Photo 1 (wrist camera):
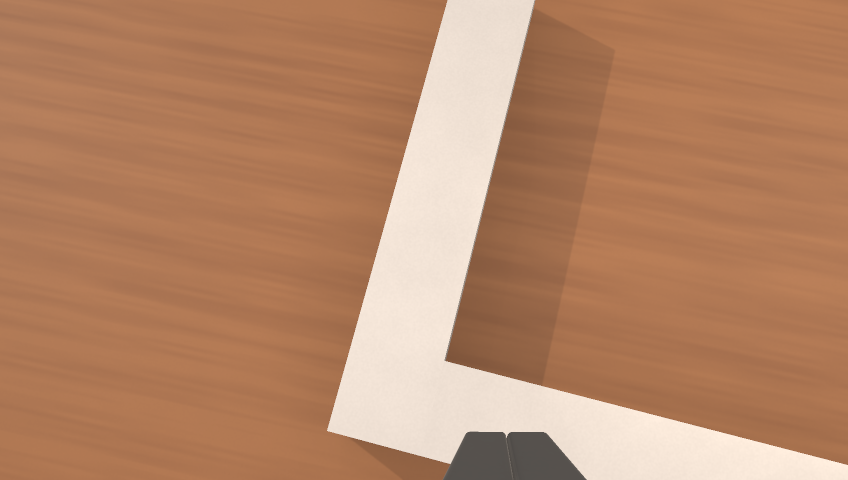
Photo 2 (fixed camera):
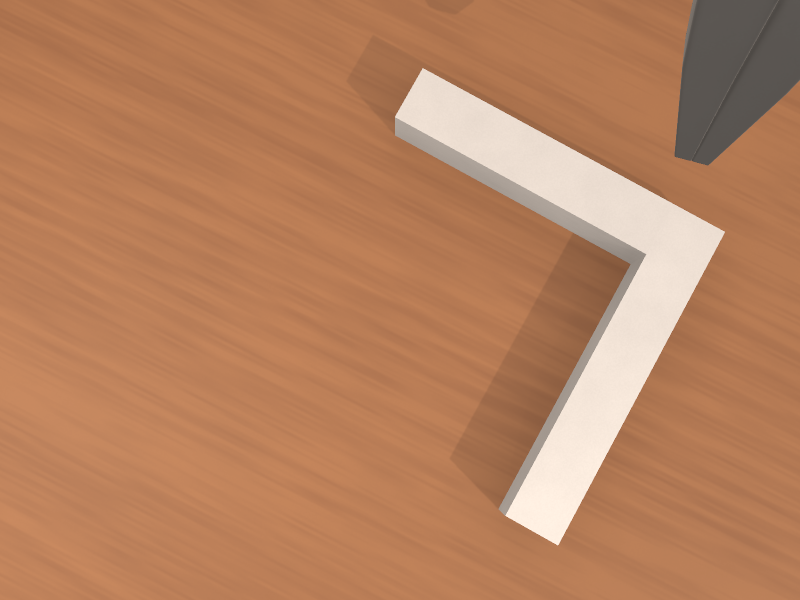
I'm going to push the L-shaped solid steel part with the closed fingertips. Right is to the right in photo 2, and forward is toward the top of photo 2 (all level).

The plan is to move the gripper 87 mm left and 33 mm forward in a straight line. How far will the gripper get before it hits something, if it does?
All the way
